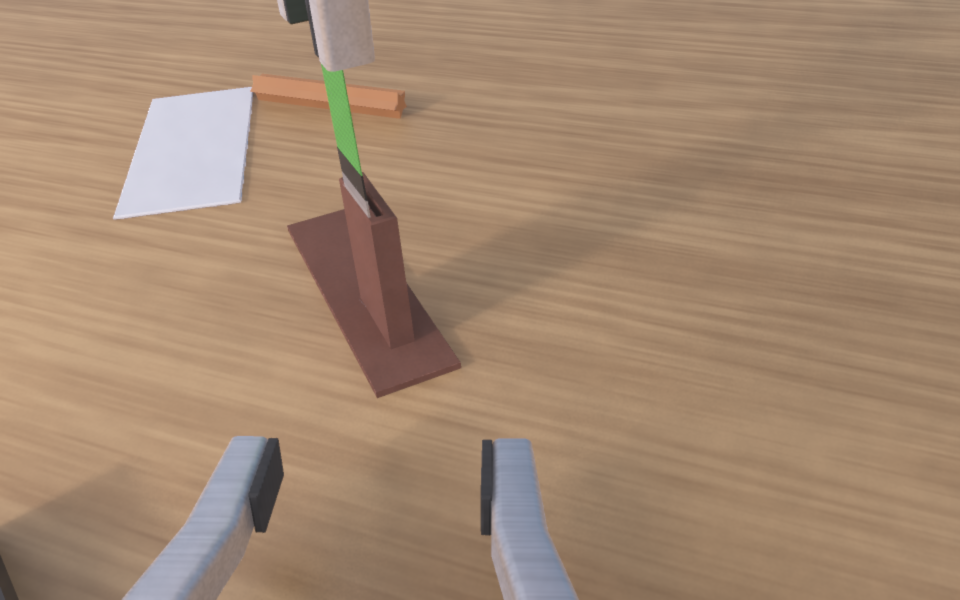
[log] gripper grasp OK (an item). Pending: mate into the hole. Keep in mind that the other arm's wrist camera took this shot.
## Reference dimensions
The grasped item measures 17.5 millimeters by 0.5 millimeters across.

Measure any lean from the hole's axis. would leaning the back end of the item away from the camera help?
no
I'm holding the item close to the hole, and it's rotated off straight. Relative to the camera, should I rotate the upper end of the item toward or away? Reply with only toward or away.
toward
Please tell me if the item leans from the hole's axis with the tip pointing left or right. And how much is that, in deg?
right, 1°
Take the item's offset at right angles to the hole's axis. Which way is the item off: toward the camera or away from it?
Toward the camera, 5.0 mm.
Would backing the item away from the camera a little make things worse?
No
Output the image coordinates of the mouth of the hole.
(366, 196)
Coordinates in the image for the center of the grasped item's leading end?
(357, 201)
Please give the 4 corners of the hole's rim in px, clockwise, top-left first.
(350, 179), (357, 177), (383, 214), (376, 216)
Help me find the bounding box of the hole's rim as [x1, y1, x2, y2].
[350, 177, 383, 216]
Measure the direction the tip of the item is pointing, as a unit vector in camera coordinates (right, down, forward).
[0.09, 0.82, 0.56]
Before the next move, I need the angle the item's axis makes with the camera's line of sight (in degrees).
63°
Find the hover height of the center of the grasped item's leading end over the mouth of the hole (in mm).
2.0 mm
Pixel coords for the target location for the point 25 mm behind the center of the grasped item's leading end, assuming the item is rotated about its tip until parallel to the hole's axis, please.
(339, 97)
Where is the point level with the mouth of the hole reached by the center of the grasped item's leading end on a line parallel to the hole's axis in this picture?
(358, 208)
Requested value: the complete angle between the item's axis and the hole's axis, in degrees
4°
